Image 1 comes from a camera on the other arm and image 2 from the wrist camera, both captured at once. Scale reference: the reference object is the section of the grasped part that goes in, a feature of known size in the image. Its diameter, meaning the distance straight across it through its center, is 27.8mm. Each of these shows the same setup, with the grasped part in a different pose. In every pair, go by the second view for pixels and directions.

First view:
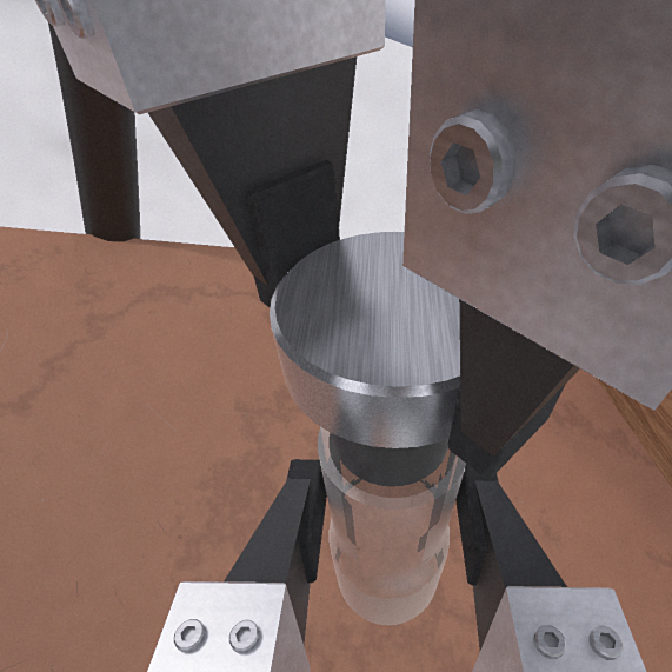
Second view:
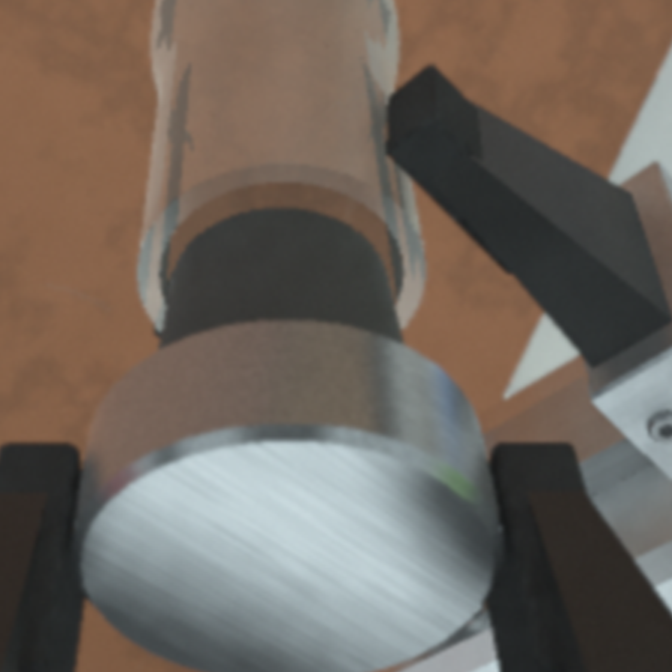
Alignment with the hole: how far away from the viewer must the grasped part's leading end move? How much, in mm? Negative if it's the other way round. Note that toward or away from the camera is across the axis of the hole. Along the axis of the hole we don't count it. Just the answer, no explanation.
0
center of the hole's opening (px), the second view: (281, 280)

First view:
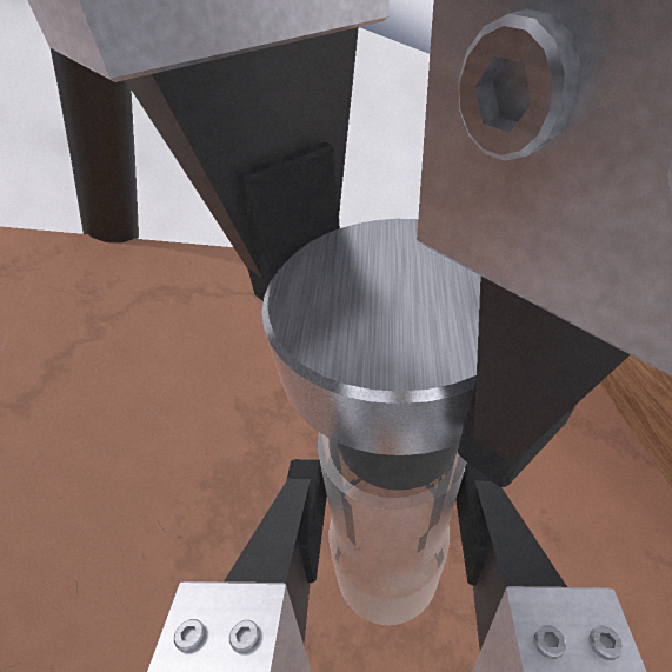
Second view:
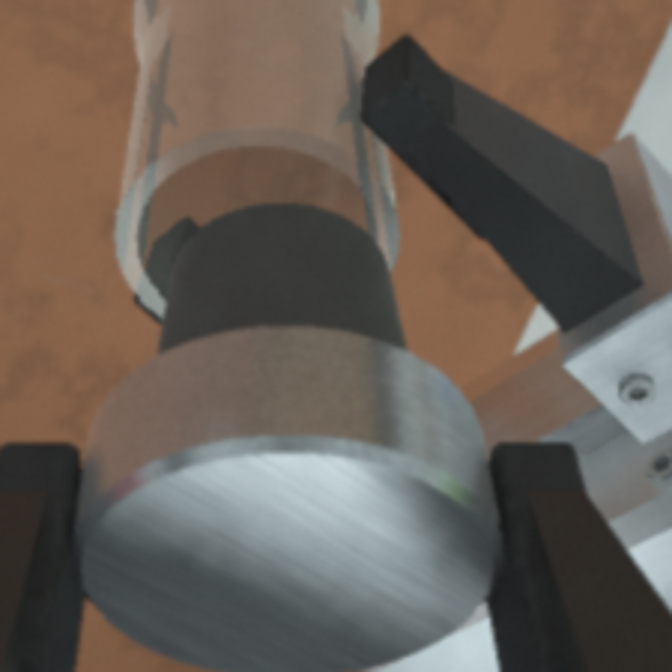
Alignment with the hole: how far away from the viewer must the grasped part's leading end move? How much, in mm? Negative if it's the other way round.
-1
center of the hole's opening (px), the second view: (257, 245)
